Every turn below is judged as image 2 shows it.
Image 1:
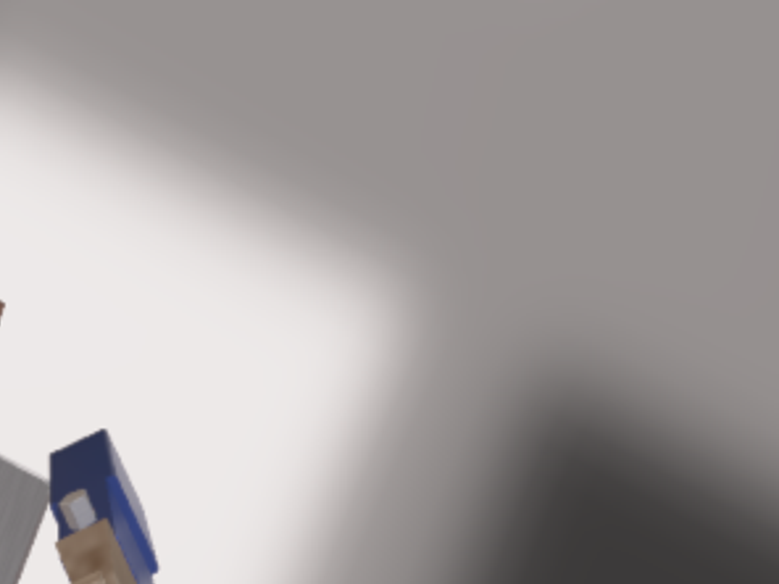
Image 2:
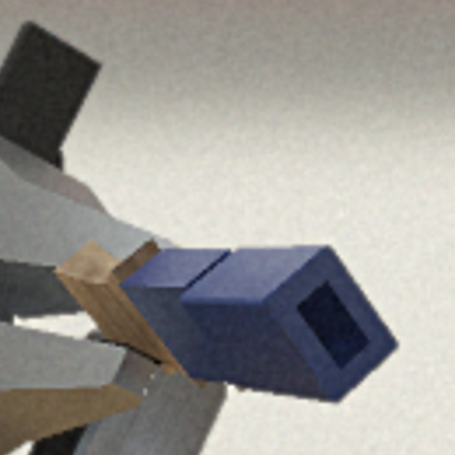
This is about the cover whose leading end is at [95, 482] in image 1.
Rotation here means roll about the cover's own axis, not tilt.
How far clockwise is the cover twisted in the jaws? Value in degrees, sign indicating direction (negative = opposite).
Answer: 25
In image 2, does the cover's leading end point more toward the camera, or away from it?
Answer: Toward
